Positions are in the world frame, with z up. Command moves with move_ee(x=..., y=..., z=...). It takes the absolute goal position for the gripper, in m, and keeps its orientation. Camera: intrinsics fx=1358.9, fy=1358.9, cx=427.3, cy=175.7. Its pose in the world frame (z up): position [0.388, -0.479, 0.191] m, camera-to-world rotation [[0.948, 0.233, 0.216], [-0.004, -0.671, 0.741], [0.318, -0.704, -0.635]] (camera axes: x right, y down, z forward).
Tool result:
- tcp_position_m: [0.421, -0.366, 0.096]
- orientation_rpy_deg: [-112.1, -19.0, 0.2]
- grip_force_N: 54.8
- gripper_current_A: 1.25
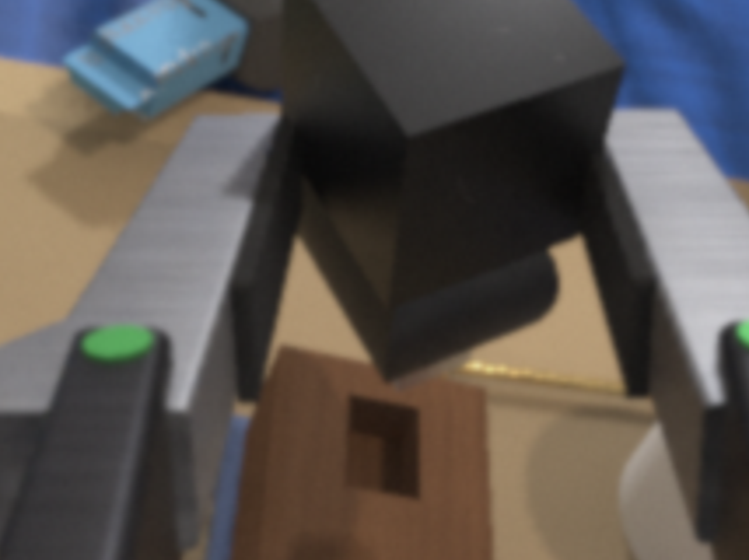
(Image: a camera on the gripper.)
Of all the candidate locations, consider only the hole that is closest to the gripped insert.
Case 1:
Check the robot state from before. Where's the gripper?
[0.421, -0.366, 0.096]
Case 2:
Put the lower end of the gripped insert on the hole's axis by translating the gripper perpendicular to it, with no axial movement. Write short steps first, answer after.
Now at [0.421, -0.366, 0.096]
Move by [0.003, -0.003, 0.000]
x: 0.421 + 0.003 = 0.424
y: -0.366 - 0.003 = -0.369
z: 0.096 + 0.000 = 0.096
Final answer: move_ee(x=0.424, y=-0.369, z=0.096)
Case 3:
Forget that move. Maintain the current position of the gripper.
move_ee(x=0.421, y=-0.366, z=0.096)
